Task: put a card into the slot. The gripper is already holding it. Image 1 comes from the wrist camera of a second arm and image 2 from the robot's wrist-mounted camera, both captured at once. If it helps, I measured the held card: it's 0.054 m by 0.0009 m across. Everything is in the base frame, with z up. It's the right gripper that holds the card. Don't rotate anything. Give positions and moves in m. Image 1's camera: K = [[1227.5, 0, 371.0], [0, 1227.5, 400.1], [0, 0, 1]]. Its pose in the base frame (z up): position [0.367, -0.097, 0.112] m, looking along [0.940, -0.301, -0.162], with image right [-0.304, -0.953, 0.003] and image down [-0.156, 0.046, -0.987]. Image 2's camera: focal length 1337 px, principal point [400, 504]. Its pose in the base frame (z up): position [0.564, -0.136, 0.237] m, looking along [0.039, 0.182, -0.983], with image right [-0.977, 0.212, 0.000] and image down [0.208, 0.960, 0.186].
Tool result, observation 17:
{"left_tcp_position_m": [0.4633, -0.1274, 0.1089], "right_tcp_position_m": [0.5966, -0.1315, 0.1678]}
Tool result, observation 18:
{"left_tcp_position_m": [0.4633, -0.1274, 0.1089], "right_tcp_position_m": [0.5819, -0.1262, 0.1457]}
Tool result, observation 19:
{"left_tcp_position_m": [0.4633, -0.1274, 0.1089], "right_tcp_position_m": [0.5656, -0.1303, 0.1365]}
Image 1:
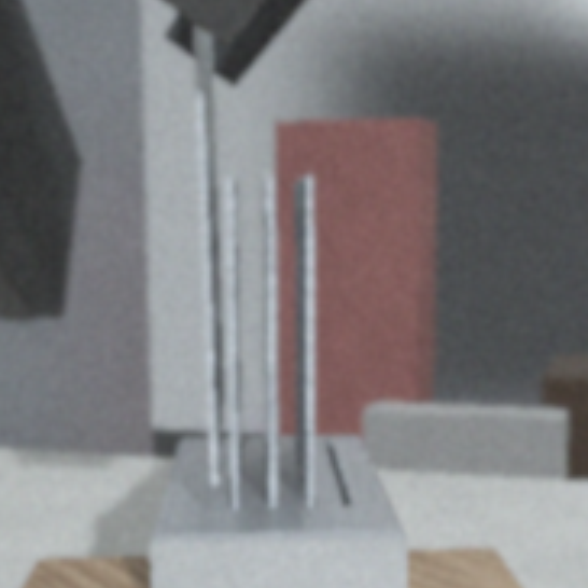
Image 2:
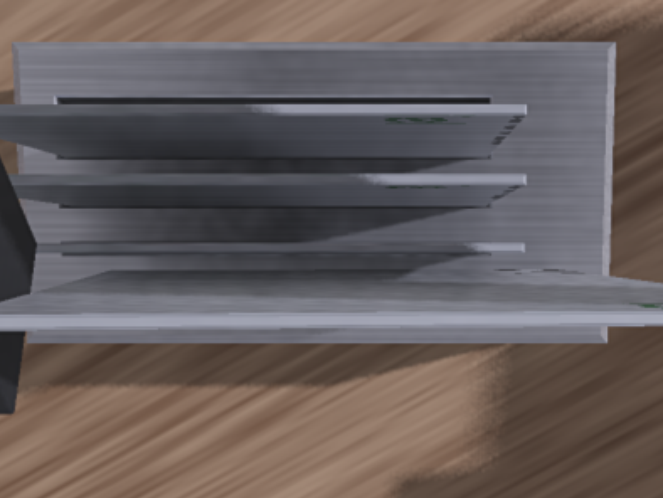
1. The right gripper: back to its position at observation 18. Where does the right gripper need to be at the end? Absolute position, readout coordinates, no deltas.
[0.5819, -0.1262, 0.1457]

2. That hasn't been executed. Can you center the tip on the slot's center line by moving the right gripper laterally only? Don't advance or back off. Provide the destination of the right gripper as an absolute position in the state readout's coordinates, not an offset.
[0.5691, -0.1524, 0.1365]

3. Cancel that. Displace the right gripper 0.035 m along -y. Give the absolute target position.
[0.5656, -0.1653, 0.1365]
